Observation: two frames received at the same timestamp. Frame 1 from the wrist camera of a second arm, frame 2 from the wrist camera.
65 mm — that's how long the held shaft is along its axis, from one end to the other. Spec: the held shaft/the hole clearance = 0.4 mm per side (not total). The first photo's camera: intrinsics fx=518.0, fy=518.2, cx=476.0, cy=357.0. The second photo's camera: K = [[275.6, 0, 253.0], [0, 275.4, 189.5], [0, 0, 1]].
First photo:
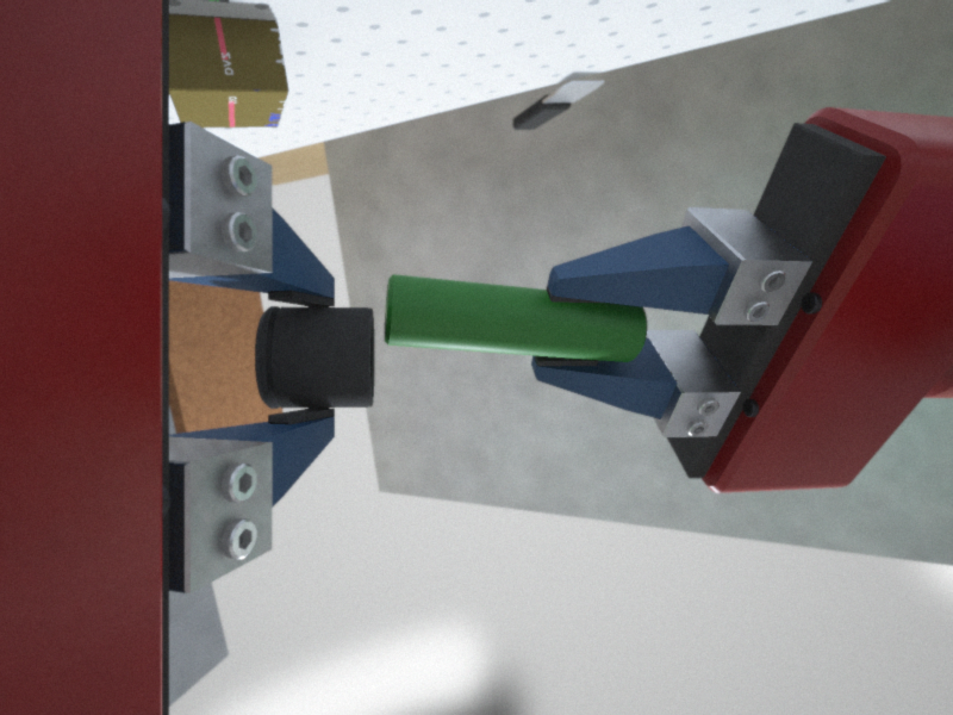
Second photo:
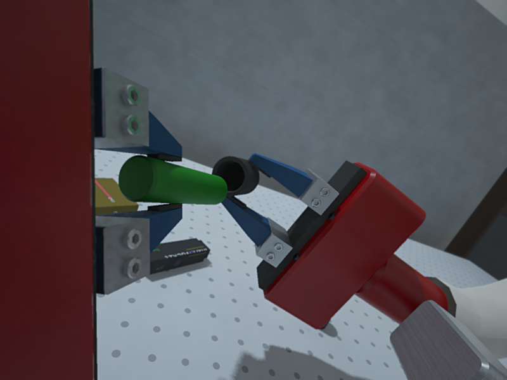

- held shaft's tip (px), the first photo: (386, 309)
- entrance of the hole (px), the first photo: (372, 357)
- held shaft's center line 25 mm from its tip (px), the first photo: (486, 318)
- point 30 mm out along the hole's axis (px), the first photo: (496, 357)
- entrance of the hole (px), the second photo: (229, 176)
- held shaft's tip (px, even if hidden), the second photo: (214, 190)
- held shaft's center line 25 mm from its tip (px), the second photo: (192, 186)
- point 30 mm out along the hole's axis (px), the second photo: (206, 174)
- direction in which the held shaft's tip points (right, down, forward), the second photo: [0.30, 0.07, 0.95]
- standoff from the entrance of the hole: 3.2 mm
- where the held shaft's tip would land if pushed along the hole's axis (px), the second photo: (216, 190)
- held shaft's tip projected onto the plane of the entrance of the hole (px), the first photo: (372, 309)
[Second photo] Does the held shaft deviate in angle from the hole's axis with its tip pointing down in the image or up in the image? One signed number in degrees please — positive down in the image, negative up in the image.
5
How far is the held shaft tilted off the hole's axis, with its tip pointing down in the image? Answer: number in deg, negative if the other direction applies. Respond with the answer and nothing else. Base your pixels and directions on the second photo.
5
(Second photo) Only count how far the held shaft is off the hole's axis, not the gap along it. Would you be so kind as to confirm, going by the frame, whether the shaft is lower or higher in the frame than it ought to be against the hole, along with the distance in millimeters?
Lower, 8.2 mm
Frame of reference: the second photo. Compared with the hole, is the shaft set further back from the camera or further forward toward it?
Further back
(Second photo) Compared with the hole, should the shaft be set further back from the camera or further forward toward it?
Further forward
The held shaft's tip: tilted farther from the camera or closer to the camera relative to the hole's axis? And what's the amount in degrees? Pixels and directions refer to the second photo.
0°
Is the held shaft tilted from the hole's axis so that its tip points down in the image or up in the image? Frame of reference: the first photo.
up
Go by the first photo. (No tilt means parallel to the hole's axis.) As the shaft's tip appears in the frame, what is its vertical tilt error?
Tip tilted up
